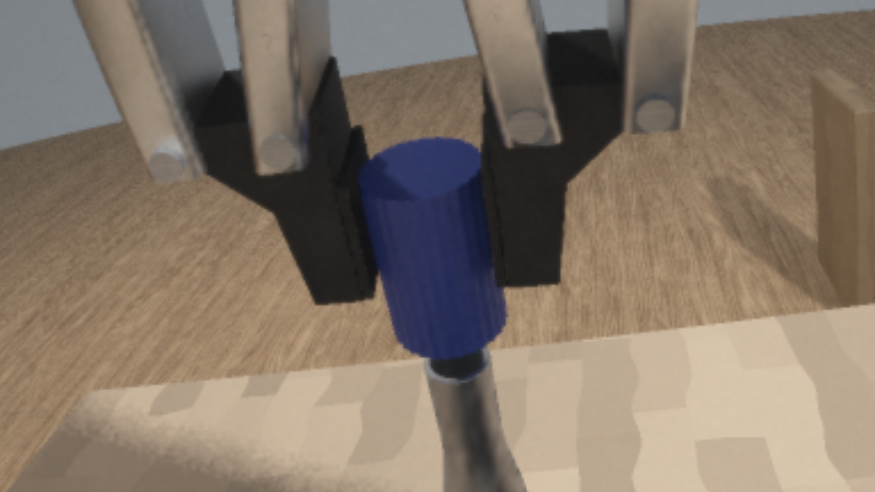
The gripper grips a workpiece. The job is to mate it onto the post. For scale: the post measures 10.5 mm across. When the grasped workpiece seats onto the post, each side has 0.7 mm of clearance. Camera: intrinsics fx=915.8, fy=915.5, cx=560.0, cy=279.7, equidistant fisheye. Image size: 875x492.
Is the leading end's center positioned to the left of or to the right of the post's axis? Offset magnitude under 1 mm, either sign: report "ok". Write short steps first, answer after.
Leading end at (450, 321), post at (456, 358)
Gap along the axis ≈ 6.6 mm
Pushed straight on, it lands at (456, 353)
Its miss has a component of 1.4 px to the right
Scale that way ≈ 6.45 px/mm
Offset = 1.4 / 6.45 = 0.2 mm
Answer: ok
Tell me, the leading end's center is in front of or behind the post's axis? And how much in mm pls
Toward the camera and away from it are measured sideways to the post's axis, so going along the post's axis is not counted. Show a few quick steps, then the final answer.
Leading end at (450, 321), post at (456, 358)
Gap along the axis ≈ 6.6 mm
Pushed straight on, it lands at (456, 353)
Its miss has a component of 5.6 px away from the viewer
Scale that way ≈ 4.38 px/mm
Offset = 5.6 / 4.38 = 1.3 mm
Answer: 1.3 mm behind
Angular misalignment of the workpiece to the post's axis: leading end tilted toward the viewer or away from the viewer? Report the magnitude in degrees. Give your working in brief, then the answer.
Leading end at (450, 321)
20 mm back along its center line: (427, 209)
If it were straight, that would be at (430, 212)
The difference has a component of 3.5 px away from the viewer
At about 4.0 px/mm, that's 3.5 / 4.0 = 0.9 mm
Its rear end leans asin(0.9 / 20) = 3° that way, so its leading end points toward the viewer
Answer: 3° toward
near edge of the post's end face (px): (461, 382)
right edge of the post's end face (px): (489, 352)
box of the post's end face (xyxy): [423, 335, 490, 383]
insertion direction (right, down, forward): [0.07, 0.78, 0.63]
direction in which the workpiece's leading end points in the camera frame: [0.09, 0.80, 0.60]
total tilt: 3°
